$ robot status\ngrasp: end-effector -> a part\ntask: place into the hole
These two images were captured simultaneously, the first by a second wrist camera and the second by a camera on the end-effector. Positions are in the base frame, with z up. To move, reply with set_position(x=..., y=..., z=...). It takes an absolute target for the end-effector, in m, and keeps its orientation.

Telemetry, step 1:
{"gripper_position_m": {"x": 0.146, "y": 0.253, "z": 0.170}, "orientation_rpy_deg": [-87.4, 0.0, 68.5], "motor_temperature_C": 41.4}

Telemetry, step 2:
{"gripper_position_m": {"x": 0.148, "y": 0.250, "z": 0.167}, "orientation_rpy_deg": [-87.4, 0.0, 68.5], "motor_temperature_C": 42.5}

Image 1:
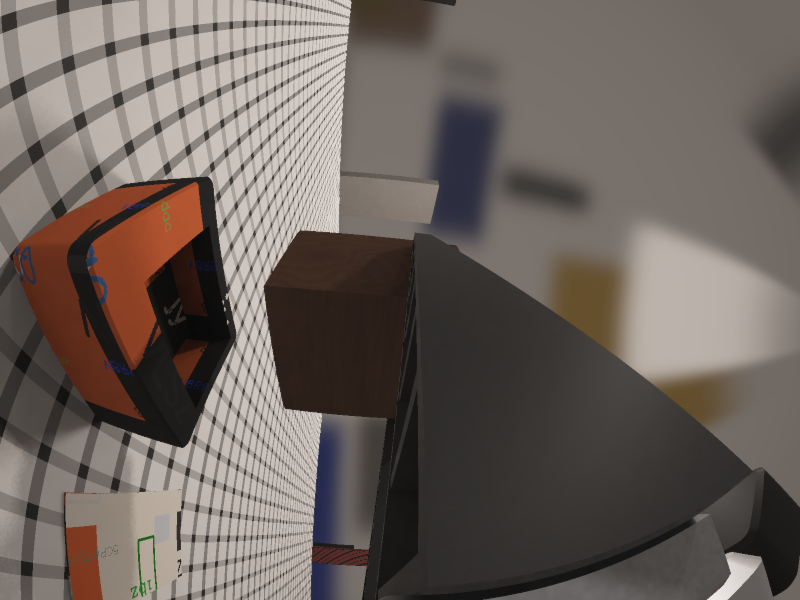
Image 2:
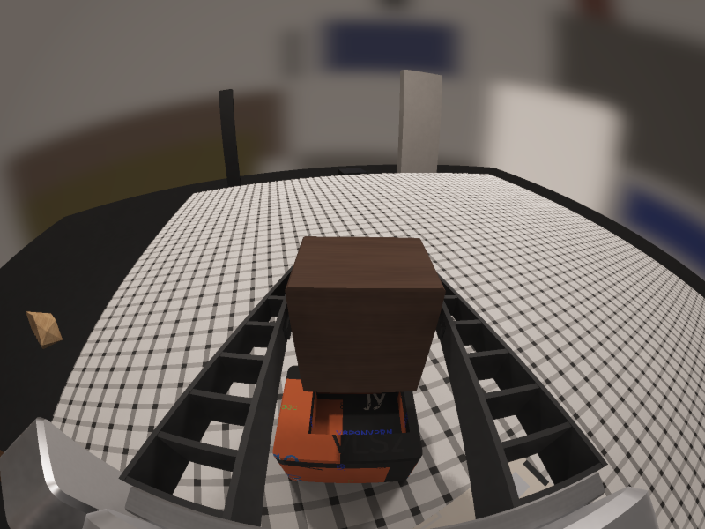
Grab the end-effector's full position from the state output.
{"x": 0.148, "y": 0.250, "z": 0.167}

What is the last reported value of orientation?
[-87.4, 0.0, 68.5]

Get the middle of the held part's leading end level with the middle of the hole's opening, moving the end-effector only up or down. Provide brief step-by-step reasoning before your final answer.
Now at {"x": 0.148, "y": 0.250, "z": 0.167}
Move by {"x": 0.000, "y": 0.000, "z": -0.032}
x: 0.148 + 0.000 = 0.148
y: 0.250 + 0.000 = 0.250
z: 0.167 - 0.032 = 0.135
So: set_position(x=0.148, y=0.250, z=0.135)
